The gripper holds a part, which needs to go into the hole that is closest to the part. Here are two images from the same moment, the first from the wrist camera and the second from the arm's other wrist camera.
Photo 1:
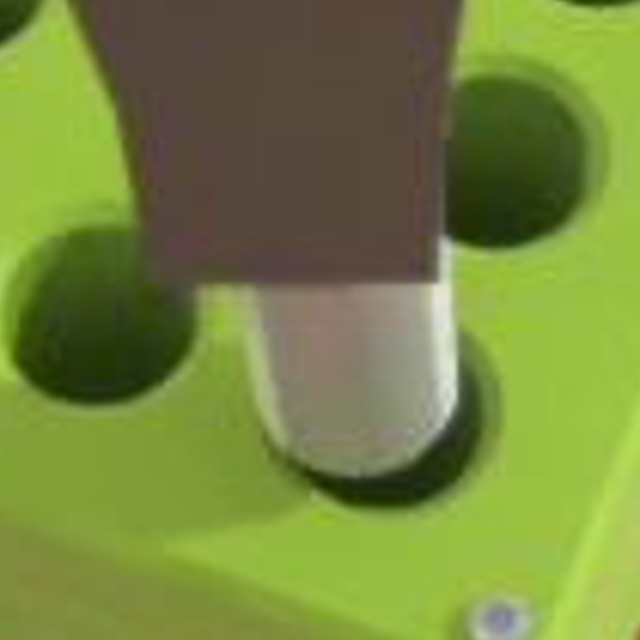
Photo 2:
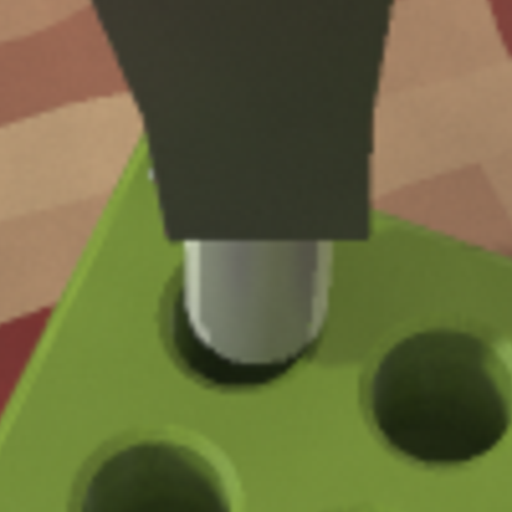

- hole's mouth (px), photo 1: (381, 408)
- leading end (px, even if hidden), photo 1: (357, 388)
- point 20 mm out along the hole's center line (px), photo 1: (376, 298)
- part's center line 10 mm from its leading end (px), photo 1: (348, 332)
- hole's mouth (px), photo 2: (241, 315)
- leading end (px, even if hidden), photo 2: (257, 302)
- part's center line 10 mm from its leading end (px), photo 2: (258, 264)
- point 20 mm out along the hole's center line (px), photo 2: (236, 237)
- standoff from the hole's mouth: 3.8 mm
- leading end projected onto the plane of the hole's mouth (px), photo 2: (257, 316)
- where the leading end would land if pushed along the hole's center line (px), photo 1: (358, 408)

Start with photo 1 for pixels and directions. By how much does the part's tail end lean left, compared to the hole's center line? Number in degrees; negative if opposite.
2

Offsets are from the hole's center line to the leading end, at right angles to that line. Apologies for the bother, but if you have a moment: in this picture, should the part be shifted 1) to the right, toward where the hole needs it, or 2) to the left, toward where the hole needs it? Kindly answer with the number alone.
1

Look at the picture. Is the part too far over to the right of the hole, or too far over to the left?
left

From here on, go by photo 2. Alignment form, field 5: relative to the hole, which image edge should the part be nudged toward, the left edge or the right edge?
Left edge
